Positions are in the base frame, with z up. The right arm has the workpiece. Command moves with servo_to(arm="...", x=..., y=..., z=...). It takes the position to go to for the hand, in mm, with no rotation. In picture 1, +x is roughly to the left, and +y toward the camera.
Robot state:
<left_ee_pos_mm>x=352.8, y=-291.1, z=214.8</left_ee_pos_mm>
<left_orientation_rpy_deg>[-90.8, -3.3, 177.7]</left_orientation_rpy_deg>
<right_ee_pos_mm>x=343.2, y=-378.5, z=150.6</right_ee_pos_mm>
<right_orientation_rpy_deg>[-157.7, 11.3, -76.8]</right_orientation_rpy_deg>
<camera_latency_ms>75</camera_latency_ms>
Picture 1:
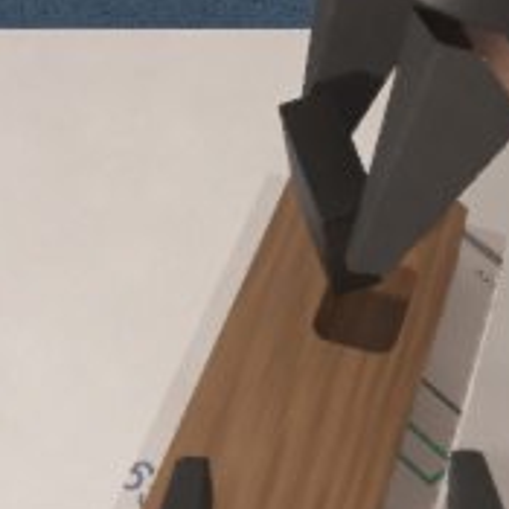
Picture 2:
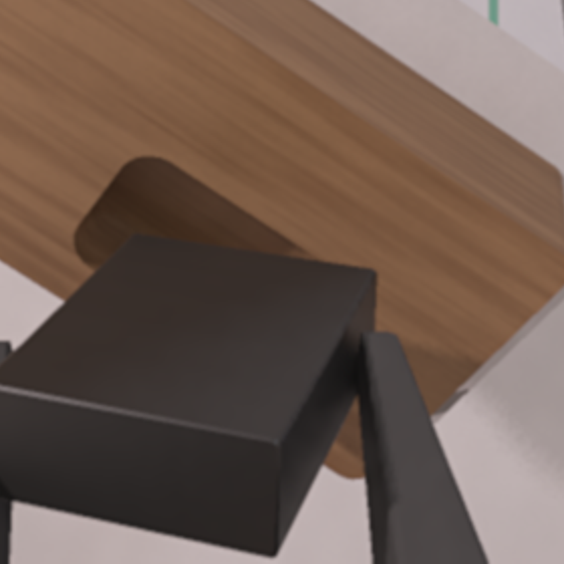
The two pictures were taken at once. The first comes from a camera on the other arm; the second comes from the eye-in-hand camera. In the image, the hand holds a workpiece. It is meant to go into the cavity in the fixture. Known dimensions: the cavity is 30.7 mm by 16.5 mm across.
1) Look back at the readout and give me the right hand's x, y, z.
x=343.2, y=-378.5, z=150.6
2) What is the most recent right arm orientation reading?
[-157.7, 11.3, -76.8]
